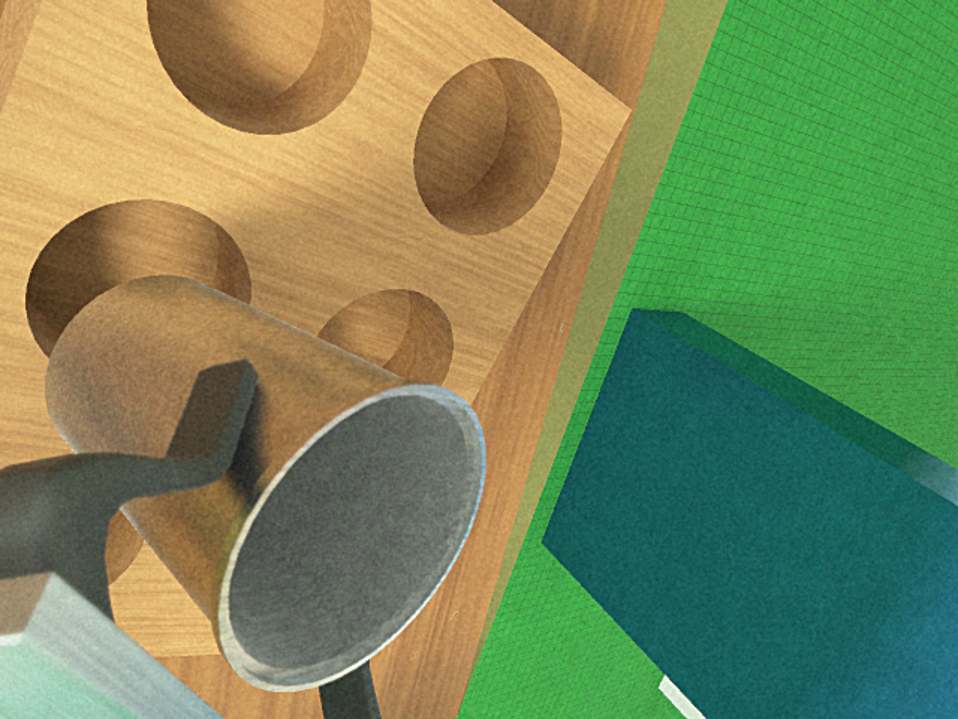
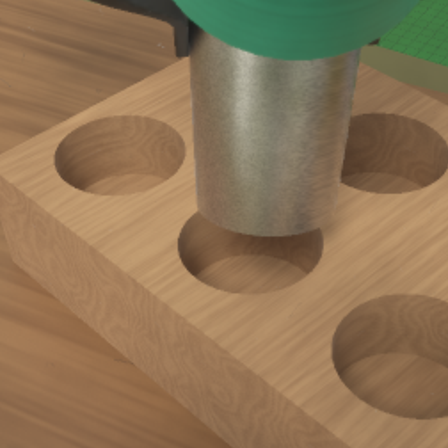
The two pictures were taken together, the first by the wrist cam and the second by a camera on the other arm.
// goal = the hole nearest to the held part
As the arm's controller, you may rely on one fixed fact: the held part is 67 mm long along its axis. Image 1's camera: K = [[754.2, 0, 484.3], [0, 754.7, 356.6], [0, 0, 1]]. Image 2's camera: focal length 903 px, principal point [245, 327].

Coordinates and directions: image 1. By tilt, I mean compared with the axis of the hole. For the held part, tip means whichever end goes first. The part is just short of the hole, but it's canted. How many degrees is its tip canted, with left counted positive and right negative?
+15°

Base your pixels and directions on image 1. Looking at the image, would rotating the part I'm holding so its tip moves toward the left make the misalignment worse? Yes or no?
Yes

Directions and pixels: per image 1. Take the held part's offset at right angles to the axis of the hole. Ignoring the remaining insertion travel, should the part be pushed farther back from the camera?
No.

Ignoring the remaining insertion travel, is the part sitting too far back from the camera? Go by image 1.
Yes.

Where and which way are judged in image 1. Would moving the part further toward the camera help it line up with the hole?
Yes

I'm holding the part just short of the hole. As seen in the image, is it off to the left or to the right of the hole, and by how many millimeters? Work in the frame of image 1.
To the left, 5.1 mm

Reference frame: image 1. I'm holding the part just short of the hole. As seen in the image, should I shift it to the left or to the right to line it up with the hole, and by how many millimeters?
To the right, 5.1 mm
